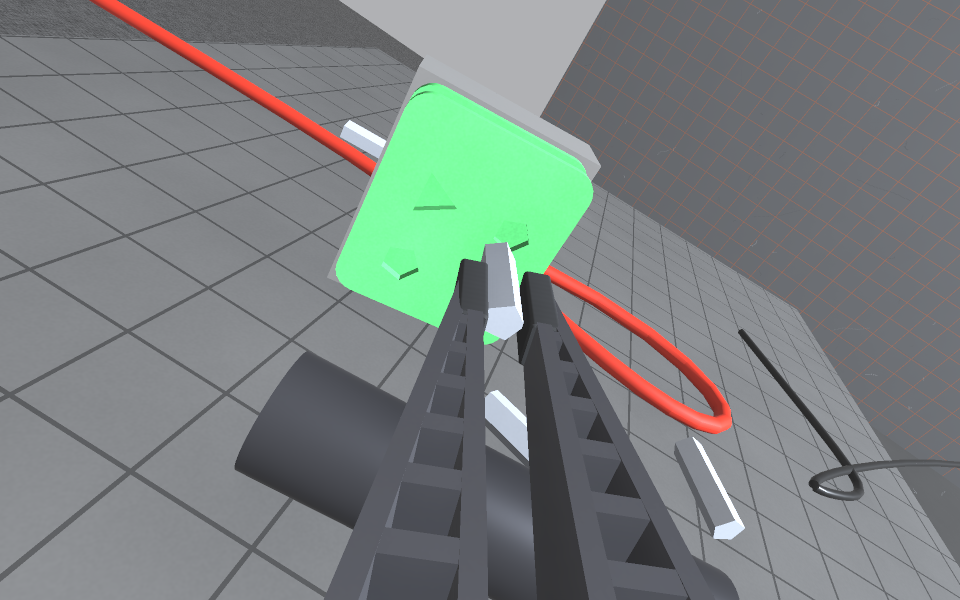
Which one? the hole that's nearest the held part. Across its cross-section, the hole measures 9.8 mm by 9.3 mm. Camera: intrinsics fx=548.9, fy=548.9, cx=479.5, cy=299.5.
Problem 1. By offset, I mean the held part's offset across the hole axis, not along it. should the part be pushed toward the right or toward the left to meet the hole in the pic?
toward the right

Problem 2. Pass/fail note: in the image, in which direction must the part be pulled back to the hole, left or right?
Right

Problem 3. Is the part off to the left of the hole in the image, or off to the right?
It's off to the left.

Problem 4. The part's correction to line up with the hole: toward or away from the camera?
Toward

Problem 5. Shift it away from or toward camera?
Toward

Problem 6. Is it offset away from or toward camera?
Away

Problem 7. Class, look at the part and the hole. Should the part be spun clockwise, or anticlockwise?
clockwise

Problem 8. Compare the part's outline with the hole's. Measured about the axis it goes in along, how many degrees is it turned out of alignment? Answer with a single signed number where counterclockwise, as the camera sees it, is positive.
+15 degrees
